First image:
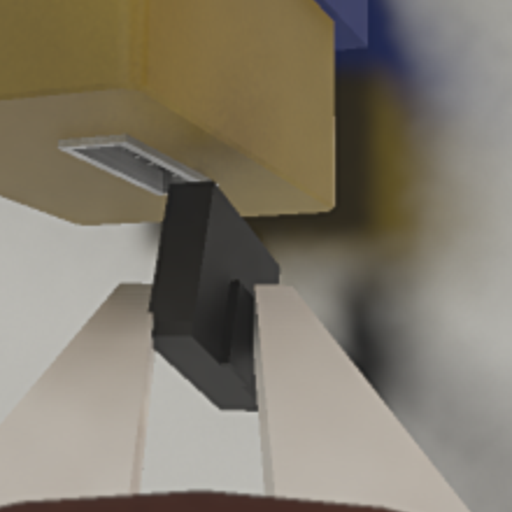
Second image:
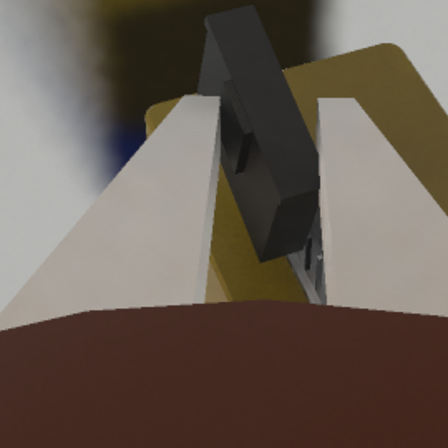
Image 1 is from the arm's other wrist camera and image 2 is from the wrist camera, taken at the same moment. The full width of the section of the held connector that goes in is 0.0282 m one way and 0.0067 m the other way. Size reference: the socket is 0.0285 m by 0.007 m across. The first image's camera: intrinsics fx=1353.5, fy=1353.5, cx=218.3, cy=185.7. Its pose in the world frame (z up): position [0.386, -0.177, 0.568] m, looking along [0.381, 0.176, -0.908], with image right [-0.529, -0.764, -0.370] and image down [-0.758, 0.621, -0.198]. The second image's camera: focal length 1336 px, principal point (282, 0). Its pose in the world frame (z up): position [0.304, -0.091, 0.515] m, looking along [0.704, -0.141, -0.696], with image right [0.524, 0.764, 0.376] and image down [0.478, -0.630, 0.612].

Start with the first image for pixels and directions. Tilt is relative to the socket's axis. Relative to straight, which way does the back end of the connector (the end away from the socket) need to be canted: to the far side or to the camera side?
Far side
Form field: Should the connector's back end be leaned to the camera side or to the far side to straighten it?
The back end should be leaned 14° to the far side.
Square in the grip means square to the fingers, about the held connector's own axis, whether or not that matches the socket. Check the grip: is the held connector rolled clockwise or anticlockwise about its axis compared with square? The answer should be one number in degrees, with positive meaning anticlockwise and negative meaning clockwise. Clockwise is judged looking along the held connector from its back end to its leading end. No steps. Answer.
+22
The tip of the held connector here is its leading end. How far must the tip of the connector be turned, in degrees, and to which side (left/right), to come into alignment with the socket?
7 degrees, left
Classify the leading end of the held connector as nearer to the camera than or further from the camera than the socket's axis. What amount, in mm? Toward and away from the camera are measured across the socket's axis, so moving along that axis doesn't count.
further, 11.9 mm
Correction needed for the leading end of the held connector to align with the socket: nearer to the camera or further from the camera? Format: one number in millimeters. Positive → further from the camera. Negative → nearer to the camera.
-11.9
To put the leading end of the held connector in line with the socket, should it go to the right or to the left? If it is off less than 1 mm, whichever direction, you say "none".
left
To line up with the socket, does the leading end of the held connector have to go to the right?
no
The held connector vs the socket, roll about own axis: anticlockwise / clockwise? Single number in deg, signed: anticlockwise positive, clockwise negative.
0
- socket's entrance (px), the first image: (143, 171)
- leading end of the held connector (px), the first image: (228, 225)
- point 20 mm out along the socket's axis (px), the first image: (139, 317)
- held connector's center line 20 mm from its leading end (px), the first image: (209, 356)
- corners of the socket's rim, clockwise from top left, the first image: (71, 149), (121, 145), (207, 189), (162, 192)
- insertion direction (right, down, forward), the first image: [0.01, -0.98, 0.21]
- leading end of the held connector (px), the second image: (247, 173)
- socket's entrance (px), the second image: (326, 261)
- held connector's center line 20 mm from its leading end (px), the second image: (264, 107)
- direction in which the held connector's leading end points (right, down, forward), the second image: [-0.14, 0.56, 0.82]
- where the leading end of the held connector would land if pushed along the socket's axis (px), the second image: (247, 196)
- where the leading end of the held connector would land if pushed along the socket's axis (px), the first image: (228, 190)
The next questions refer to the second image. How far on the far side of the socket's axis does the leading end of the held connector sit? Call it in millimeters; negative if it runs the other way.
+11.8
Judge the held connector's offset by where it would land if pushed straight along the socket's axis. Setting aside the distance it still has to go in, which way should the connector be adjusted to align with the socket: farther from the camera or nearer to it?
Nearer
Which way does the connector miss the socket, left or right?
left
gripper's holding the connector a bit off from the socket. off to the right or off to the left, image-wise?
to the left
